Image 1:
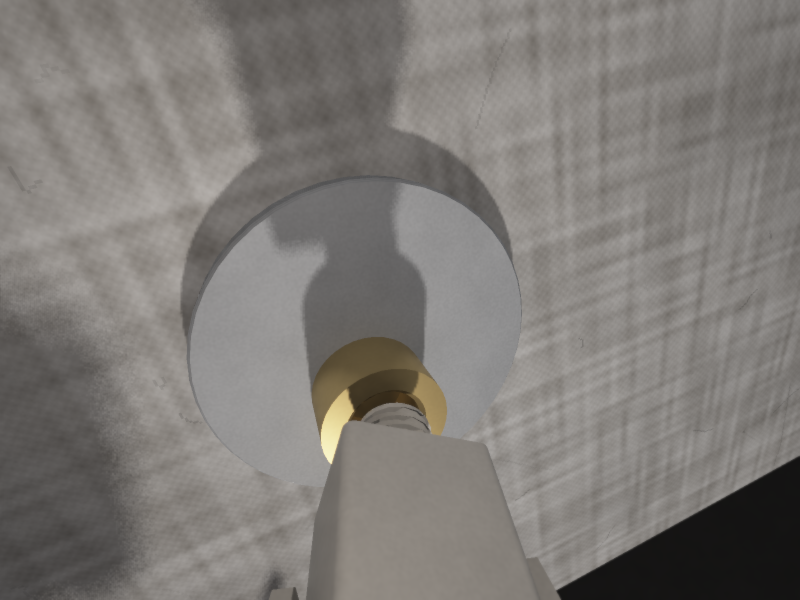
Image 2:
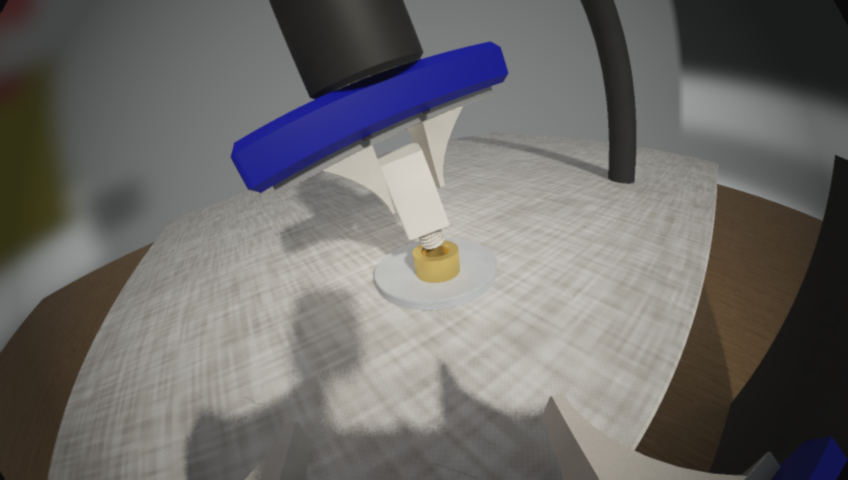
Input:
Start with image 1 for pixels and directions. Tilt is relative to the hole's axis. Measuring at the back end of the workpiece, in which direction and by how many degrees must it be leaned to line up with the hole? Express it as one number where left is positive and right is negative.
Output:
-14°
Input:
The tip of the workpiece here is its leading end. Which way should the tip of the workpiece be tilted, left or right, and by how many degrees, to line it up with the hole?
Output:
Left, 14 degrees
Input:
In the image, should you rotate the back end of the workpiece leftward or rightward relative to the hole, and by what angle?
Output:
Rightward, 14°
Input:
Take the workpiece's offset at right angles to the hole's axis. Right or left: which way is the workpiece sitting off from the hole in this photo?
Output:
right
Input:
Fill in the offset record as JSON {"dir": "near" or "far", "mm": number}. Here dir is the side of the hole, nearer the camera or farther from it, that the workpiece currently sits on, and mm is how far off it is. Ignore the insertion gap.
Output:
{"dir": "near", "mm": 2}
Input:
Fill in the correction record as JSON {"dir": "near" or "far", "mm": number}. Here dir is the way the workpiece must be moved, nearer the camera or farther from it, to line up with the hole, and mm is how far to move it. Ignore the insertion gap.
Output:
{"dir": "far", "mm": 2}
